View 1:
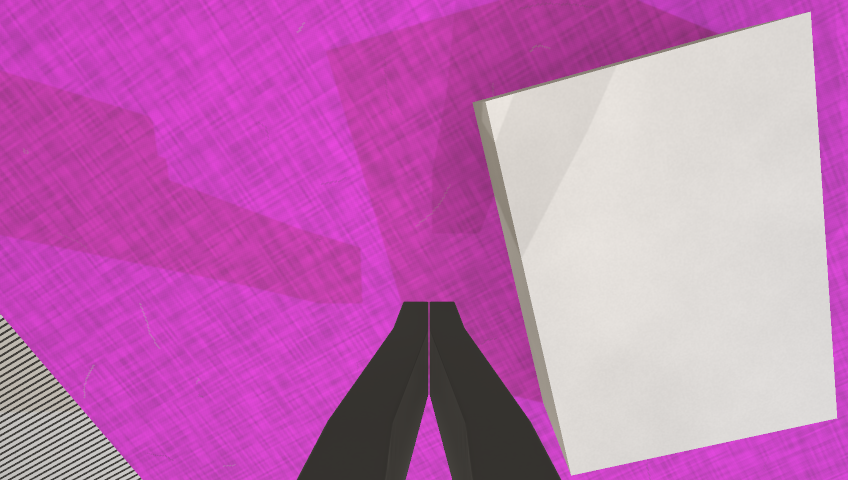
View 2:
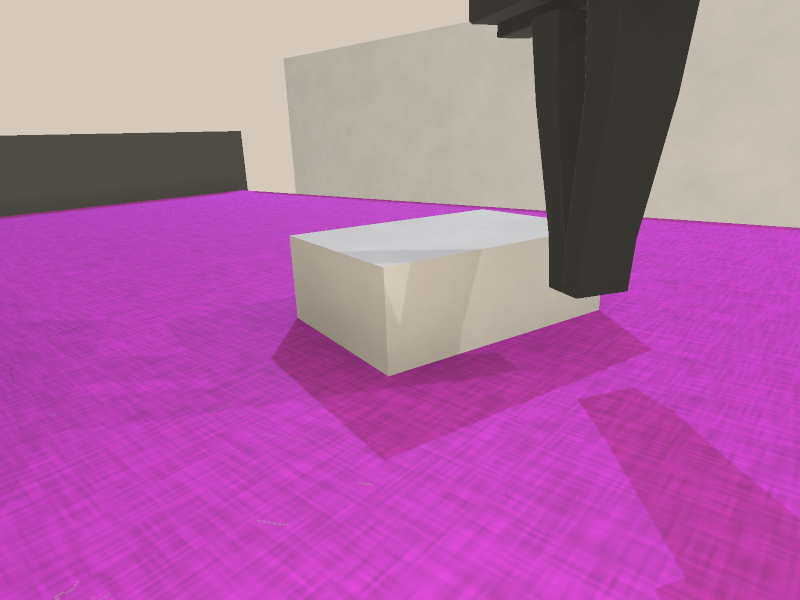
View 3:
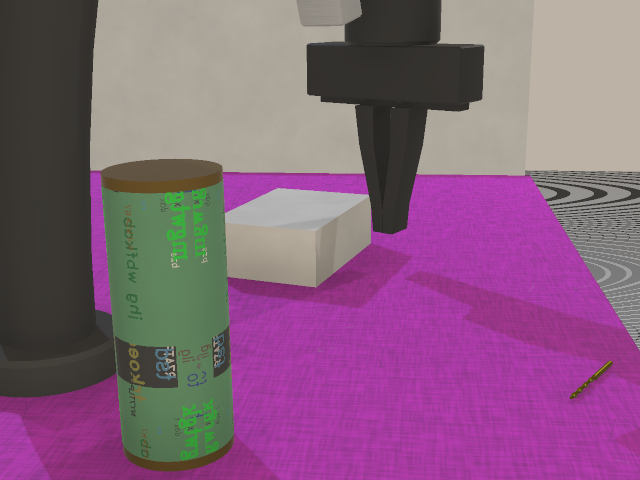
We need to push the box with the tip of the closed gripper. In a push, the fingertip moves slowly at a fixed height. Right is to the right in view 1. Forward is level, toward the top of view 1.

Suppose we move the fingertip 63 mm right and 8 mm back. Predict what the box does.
It slides, and turns counterclockwise by about 25° (seen from above).

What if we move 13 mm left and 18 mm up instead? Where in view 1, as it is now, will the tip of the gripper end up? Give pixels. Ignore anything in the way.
(386, 358)

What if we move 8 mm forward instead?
(429, 312)

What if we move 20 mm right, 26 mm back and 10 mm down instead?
(482, 383)

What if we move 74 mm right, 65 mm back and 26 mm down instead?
(600, 445)

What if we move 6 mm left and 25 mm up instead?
(409, 369)

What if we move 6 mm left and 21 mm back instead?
(412, 386)
